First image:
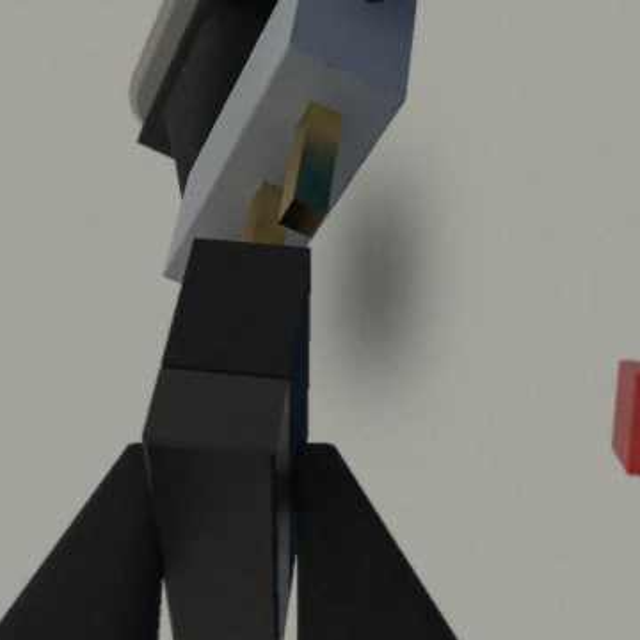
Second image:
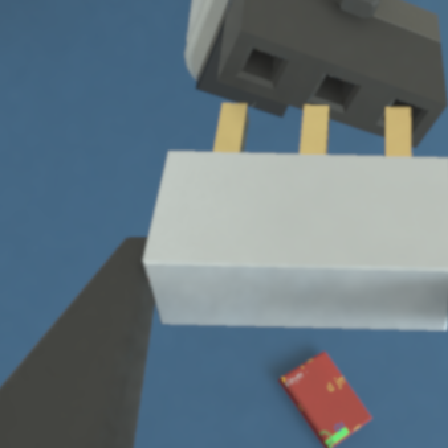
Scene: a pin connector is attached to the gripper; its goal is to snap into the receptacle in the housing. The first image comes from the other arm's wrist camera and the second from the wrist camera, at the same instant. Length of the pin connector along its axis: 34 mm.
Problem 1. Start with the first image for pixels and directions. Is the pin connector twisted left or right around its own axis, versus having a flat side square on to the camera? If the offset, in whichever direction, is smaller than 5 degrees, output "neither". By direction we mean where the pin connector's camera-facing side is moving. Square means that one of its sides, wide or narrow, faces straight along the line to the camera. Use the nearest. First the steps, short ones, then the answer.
Across its leading end, its midline runs from (237, 287) to (268, 300)
Square to the camera, that would run from (236, 290) to (270, 297)
So it's rolled about 15° right
So: Right
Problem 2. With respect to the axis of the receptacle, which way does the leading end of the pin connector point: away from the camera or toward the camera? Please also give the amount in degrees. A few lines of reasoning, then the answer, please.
Leading end at (253, 294)
30 mm back along its center line: (289, 110)
If it were straight, that would be at (289, 119)
The difference has a component of 8.6 px toward the camera
At about 7.14 px/mm, that's 8.6 / 7.14 = 1.2 mm
Its rear end leans asin(1.2 / 30) = 2° that way, so its leading end points away from the camera
So: Away, 2 degrees
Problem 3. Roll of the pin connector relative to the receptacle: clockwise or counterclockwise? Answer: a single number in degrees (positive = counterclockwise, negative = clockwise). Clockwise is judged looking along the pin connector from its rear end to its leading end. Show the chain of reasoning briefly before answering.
Across its leading end, its midline runs from (237, 287) to (268, 300)
Matched to the receptacle, that would run from (235, 292) to (270, 295)
So it's rolled about 25° counterclockwise
So: 25
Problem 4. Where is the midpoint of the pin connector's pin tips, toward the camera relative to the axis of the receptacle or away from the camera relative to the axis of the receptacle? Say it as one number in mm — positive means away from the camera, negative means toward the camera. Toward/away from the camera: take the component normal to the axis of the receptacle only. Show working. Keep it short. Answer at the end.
The first image: leading end at (253, 294), receptacle at (256, 373)
The second image: leading end at (316, 114), receptacle at (334, 93)
Let g be the gap along the axis, d the offset away from the first image's camera, and s the offset to the right in the first image
s ≈ -2.0 mm
In the first image it looks 7.9 mm out along the axis: 0.74 g - 0.67 d - 0.01 s = 7.9
In the second image it looks -2.6 mm across the axis (right is positive): 0.97 d - 0.25 s = -2.6
Solving: g = 7.8 mm, d = -3.2 mm
So: -3.2
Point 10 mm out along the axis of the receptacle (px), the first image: (270, 304)
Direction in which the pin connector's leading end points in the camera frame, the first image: [-0.13, 0.81, -0.57]
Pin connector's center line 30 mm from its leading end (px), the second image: (303, 273)
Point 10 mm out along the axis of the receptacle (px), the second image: (334, 138)
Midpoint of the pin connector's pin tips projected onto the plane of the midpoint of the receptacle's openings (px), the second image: (317, 80)
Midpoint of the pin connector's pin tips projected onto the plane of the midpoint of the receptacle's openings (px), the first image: (241, 348)
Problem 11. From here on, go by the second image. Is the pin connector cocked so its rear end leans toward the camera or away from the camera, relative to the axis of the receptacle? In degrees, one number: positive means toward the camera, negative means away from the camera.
1
